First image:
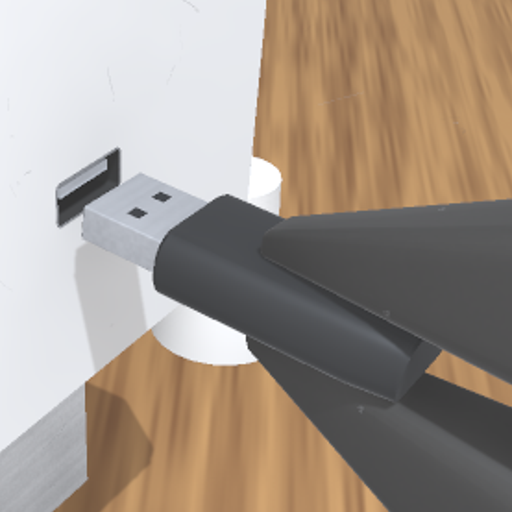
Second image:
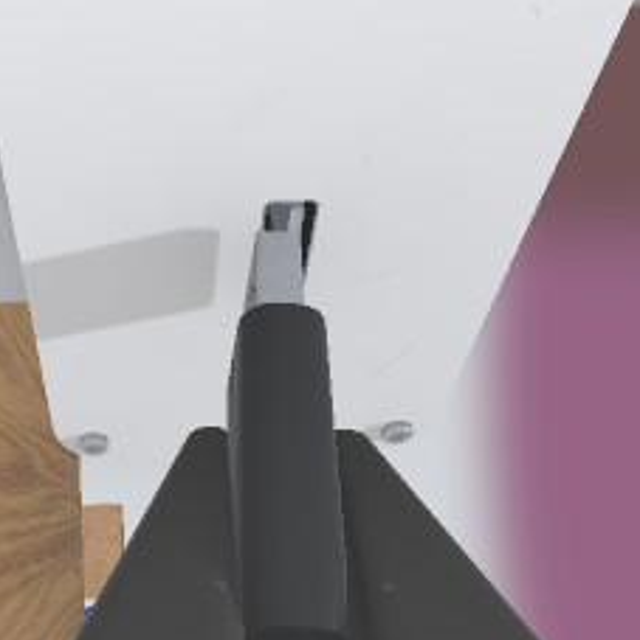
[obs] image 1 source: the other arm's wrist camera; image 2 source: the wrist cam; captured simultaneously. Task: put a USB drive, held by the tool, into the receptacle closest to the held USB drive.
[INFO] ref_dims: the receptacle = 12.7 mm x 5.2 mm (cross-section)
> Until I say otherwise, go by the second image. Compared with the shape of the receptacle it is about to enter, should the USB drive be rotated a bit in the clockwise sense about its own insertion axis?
No
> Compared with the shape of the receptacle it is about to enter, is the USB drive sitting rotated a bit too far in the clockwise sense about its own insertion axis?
Yes
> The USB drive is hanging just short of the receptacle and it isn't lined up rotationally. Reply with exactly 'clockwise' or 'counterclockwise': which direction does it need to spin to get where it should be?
counterclockwise
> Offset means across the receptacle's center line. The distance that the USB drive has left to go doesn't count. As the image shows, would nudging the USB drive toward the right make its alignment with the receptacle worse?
No
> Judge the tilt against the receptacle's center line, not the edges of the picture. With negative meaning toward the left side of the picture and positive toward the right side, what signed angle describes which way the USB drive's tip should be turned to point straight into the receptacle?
-5°
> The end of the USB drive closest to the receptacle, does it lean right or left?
It leans right.
